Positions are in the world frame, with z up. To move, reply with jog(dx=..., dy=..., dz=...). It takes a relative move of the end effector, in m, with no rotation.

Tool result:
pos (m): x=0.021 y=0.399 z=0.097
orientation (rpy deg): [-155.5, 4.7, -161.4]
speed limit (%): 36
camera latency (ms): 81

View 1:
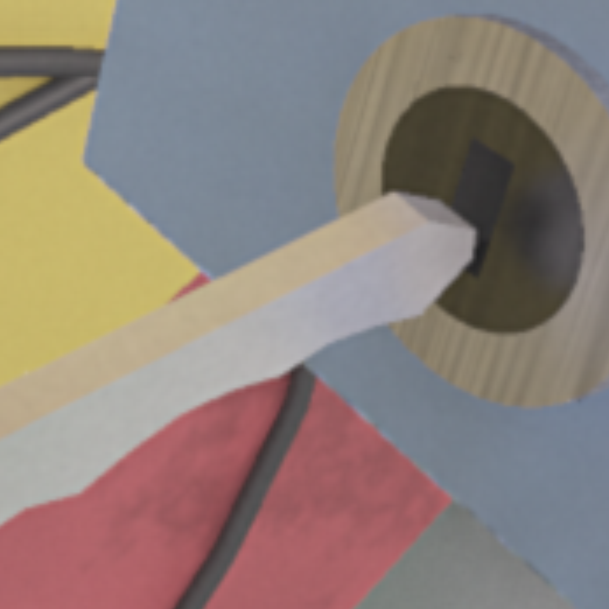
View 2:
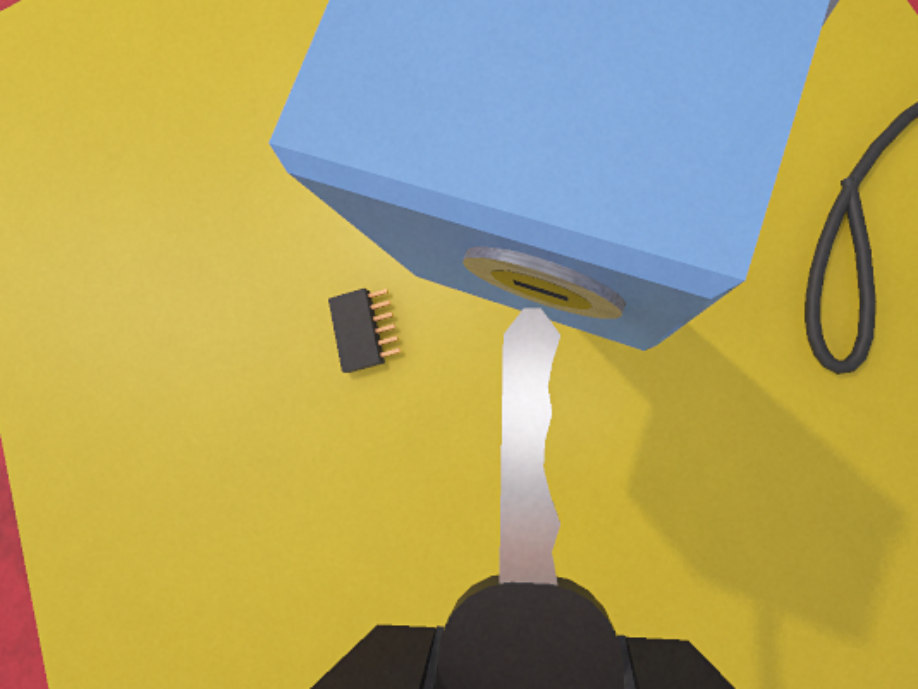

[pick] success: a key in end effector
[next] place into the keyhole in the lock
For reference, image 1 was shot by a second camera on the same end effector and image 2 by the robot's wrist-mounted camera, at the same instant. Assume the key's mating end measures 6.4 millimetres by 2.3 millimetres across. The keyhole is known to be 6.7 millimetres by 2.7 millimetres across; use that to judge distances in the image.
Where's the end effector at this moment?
x=0.021 y=0.399 z=0.097
